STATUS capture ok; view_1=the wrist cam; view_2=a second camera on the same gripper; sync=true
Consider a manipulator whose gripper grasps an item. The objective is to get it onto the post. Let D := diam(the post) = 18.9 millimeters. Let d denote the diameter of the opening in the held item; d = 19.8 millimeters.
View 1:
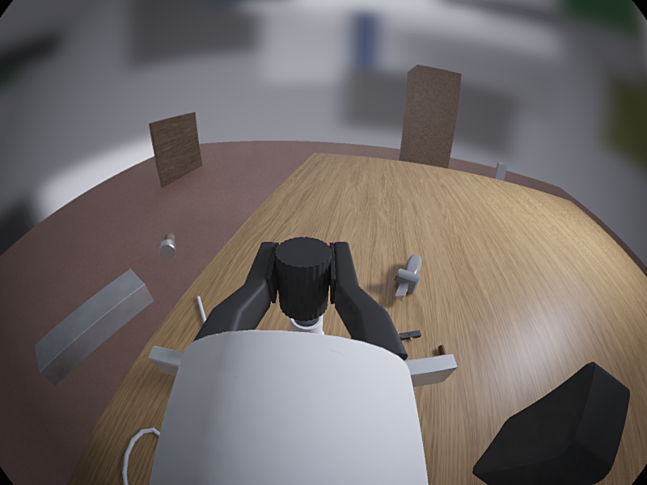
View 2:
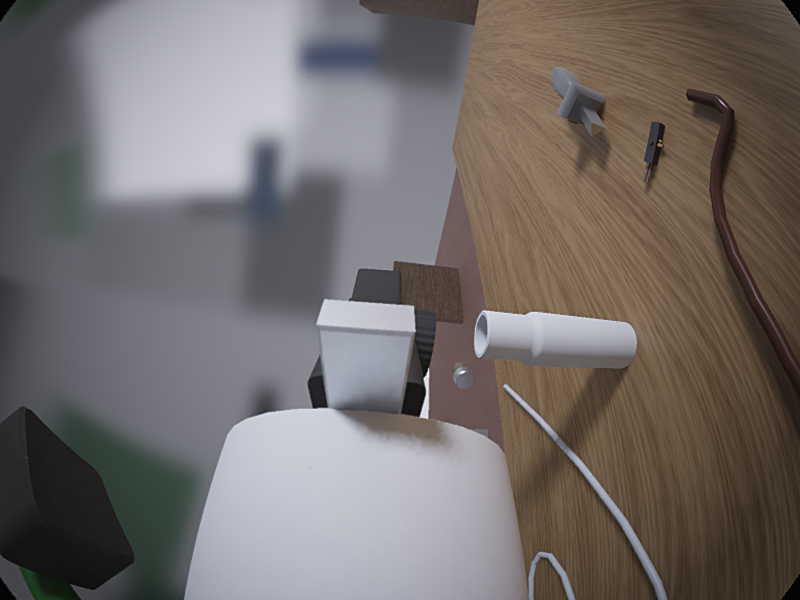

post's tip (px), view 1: (306, 316)
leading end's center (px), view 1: (303, 303)
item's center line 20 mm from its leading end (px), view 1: (303, 271)
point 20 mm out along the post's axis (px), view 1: (305, 292)
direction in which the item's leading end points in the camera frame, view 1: [-0.04, 0.86, 0.50]
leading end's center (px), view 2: (429, 345)
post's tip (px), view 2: (480, 334)
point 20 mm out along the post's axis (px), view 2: (431, 329)
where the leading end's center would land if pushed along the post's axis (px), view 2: (484, 349)
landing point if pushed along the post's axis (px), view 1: (305, 327)
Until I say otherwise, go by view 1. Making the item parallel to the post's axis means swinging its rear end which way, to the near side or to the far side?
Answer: near side
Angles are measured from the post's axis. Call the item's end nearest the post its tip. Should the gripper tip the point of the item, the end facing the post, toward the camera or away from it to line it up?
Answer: Away from it
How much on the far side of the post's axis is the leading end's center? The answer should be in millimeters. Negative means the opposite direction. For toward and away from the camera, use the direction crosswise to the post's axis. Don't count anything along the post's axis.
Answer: -8
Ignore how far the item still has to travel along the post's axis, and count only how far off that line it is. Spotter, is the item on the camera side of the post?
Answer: Yes
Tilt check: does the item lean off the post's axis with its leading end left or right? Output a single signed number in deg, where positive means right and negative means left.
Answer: -2
